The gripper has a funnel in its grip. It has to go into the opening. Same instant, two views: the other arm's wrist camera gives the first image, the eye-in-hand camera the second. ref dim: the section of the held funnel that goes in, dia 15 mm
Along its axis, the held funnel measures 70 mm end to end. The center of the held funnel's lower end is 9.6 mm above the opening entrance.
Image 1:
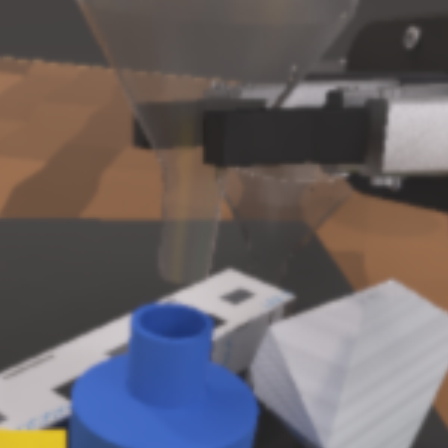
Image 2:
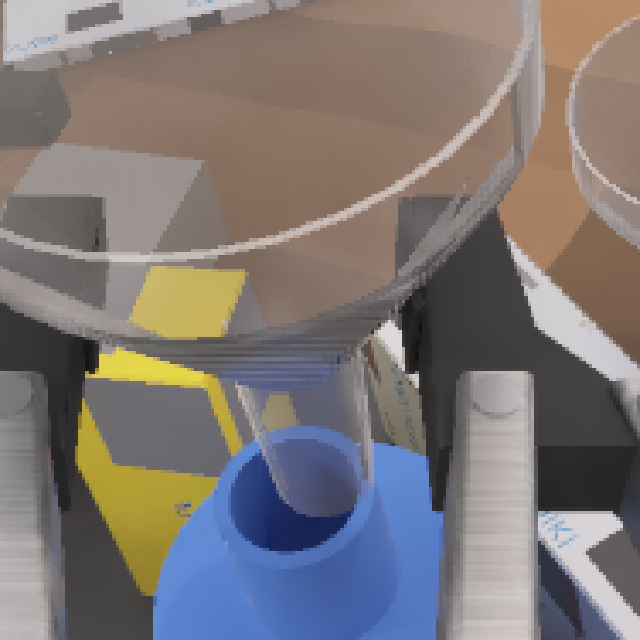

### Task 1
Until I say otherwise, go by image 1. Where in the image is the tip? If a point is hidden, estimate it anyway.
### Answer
[183, 274]
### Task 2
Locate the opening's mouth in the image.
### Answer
[172, 321]
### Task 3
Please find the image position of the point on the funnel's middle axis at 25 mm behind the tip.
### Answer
[194, 172]
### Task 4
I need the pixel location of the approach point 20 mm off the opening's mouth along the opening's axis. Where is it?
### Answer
[180, 245]
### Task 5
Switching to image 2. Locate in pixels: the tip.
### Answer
[325, 473]
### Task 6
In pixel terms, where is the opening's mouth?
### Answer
[293, 493]
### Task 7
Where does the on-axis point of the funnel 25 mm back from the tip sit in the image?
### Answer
[290, 339]
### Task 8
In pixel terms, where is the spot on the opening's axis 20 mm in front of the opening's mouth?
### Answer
[258, 395]
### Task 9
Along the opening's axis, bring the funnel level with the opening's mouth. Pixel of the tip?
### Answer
[340, 518]
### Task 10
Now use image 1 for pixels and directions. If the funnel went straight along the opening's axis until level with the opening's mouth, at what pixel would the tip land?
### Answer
[180, 309]
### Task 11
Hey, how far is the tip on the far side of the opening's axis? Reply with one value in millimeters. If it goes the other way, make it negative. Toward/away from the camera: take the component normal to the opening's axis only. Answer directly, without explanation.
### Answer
7
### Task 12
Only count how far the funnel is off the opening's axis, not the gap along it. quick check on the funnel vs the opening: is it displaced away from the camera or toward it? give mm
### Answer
away from the camera, 7 mm
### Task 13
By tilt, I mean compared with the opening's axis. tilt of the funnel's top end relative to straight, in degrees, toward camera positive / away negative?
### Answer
-3°
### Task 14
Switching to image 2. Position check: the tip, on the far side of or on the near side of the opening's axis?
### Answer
Near side
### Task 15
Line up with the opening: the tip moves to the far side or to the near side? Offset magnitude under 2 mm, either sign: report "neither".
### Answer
Far side
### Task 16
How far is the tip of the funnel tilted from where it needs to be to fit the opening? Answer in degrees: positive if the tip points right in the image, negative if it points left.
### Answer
-2°
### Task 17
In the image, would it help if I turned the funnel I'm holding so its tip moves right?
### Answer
Yes
